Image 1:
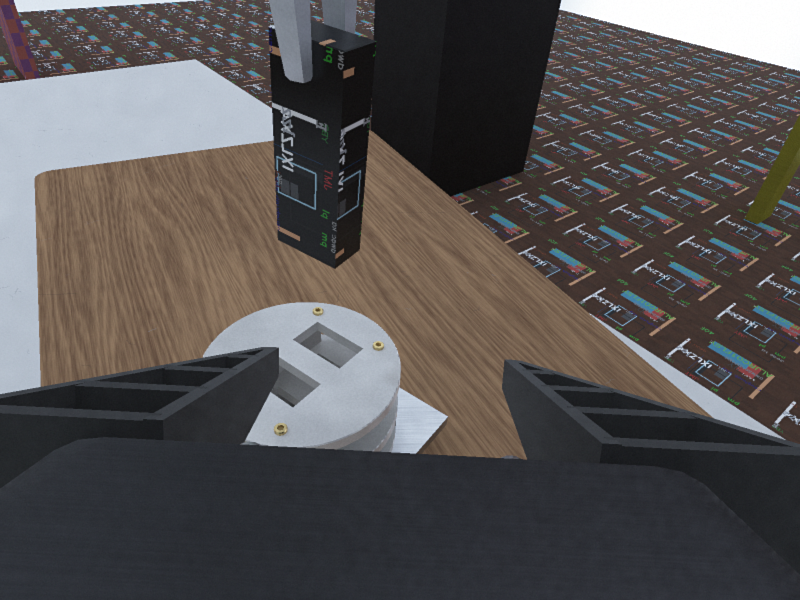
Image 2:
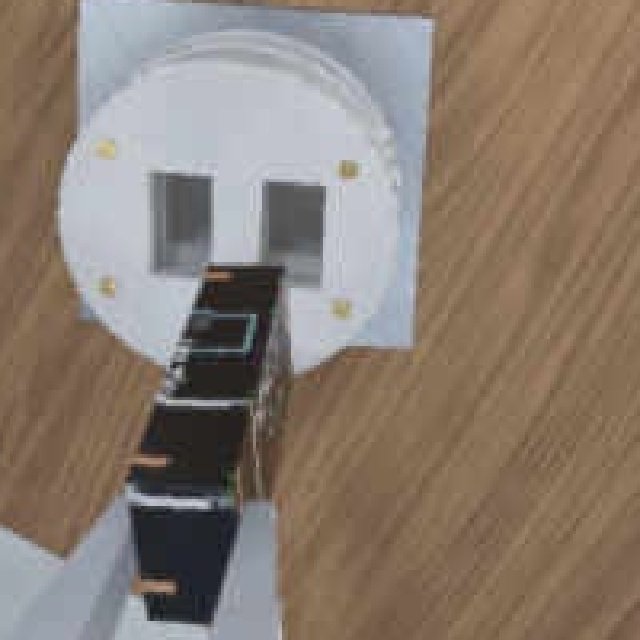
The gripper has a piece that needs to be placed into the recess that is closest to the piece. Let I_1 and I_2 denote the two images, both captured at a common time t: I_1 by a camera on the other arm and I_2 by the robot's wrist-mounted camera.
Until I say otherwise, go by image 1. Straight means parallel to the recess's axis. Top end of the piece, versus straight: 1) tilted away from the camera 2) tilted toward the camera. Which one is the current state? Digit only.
2

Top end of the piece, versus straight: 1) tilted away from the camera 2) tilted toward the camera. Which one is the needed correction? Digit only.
1

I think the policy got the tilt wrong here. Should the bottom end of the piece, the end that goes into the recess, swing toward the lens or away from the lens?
toward

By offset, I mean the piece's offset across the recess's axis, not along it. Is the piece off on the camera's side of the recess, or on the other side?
the camera's side

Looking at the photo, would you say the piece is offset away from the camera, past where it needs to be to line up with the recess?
No

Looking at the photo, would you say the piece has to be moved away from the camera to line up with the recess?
Yes

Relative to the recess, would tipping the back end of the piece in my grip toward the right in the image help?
No

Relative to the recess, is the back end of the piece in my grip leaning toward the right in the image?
Yes

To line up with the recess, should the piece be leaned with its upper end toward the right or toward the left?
Its upper end should be leaned toward the left.

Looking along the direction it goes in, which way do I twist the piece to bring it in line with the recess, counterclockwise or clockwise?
Twist it 4° clockwise.

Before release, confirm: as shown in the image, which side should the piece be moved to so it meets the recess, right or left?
Right

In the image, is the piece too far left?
Yes

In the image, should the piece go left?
No
